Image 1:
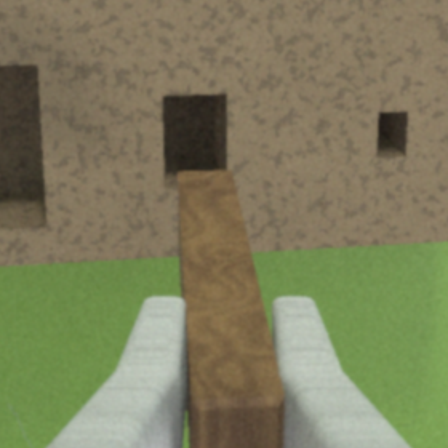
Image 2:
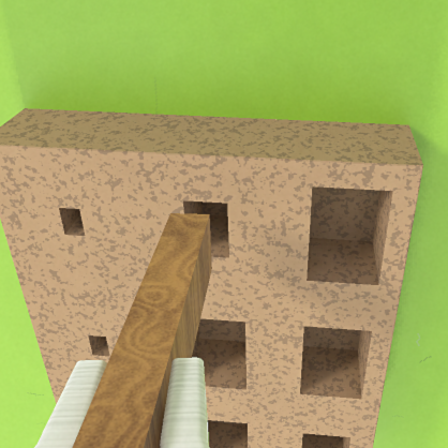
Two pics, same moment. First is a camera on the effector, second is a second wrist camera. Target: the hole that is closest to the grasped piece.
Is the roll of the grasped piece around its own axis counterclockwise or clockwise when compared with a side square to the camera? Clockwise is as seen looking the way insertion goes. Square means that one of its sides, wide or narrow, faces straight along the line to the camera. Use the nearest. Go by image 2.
counterclockwise
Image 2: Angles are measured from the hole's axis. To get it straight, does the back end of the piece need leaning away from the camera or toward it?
Away from the camera
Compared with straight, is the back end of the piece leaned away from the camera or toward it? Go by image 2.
Toward the camera
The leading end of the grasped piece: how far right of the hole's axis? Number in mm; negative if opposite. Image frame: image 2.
-3.5
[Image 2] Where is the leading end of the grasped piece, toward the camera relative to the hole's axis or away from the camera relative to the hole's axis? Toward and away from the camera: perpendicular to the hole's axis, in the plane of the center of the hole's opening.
toward
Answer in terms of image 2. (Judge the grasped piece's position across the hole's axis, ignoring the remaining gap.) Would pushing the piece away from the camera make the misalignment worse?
No
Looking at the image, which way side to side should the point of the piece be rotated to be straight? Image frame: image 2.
Right
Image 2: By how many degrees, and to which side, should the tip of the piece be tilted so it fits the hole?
1.5° to the right
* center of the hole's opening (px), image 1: (195, 142)
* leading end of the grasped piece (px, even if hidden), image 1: (204, 211)
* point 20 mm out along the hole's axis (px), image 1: (203, 166)
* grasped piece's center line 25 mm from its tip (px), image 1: (211, 263)
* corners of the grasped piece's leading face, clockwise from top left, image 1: (181, 174), (227, 172), (227, 248), (182, 249)
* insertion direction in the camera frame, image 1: [-0.13, -0.23, 0.96]
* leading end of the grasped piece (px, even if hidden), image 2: (192, 240)
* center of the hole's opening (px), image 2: (206, 230)
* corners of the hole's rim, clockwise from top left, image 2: (183, 200), (227, 203), (229, 257), (187, 255)
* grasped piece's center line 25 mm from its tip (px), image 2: (176, 289)
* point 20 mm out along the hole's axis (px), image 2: (195, 265)
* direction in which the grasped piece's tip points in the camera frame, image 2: [0.04, -0.45, 0.89]
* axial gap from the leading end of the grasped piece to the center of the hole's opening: 20.7 mm
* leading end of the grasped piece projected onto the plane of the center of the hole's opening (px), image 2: (205, 205)
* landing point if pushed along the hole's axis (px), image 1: (196, 182)
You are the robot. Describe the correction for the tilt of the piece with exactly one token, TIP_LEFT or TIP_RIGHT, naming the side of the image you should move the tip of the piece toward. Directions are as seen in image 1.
TIP_LEFT
